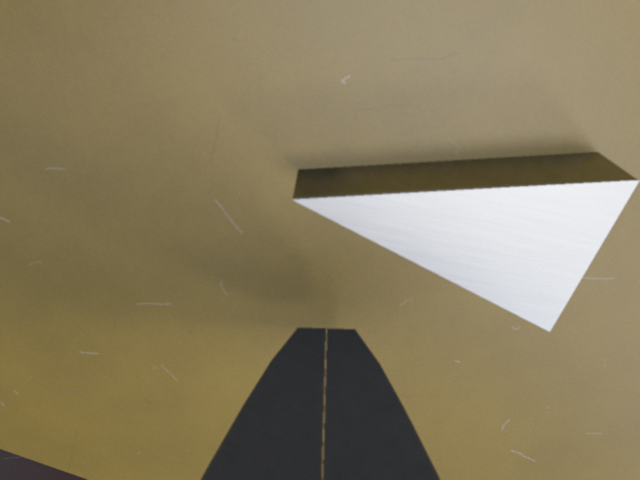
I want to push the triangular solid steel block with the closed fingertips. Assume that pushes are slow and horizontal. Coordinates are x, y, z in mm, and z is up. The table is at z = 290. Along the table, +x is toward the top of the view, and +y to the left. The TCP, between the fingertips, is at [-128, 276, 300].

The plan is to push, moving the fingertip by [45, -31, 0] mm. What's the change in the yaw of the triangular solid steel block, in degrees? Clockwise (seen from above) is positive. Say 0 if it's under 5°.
45

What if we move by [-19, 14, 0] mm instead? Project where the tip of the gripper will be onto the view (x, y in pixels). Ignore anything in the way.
[277, 390]

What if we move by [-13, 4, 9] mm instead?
[310, 401]
